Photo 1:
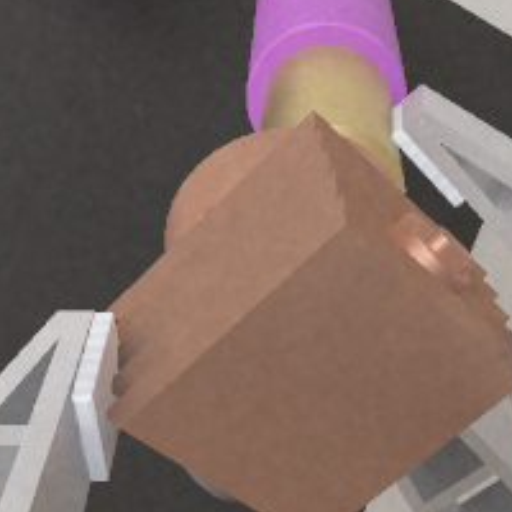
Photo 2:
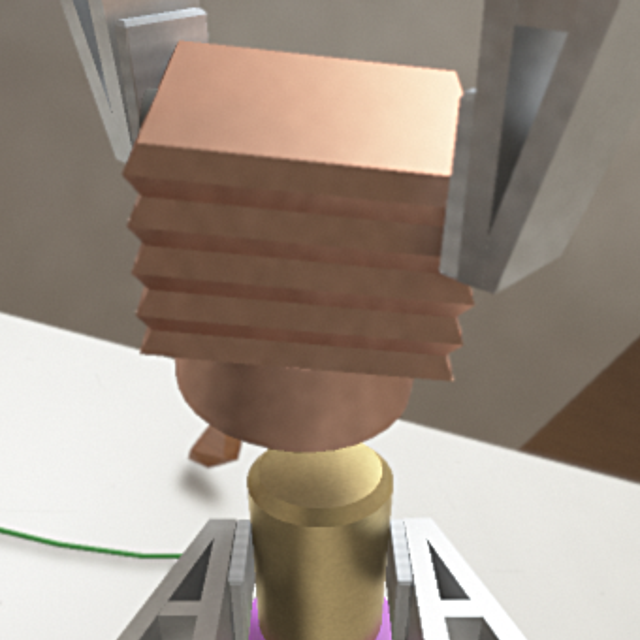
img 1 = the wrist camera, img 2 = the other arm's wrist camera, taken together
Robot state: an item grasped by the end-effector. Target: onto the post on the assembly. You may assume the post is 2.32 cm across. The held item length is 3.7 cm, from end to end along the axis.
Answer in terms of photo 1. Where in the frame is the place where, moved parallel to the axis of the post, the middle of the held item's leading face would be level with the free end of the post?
(289, 194)

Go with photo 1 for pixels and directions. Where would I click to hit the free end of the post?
(330, 200)

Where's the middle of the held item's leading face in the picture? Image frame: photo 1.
(288, 239)

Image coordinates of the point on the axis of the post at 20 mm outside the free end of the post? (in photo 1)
(333, 271)

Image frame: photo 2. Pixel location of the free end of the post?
(320, 468)

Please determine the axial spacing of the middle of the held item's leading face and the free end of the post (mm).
13.4

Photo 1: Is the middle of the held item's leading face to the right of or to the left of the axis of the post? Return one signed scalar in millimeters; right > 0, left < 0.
-6.3

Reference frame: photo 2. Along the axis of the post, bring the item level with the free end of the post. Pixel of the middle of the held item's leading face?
(296, 448)

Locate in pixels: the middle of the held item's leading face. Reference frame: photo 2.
(294, 375)

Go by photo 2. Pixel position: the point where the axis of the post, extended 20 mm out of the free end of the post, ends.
(320, 352)

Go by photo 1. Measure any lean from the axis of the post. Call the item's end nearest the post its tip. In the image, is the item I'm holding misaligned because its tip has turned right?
No

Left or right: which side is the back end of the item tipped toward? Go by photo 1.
Right

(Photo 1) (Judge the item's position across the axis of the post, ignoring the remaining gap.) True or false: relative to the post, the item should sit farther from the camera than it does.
True

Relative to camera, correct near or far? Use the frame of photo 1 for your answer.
Far

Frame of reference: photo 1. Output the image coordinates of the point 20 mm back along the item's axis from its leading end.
(307, 320)

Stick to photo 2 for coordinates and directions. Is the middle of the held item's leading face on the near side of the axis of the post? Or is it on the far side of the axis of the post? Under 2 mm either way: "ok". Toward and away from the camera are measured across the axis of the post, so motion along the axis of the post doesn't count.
Far side
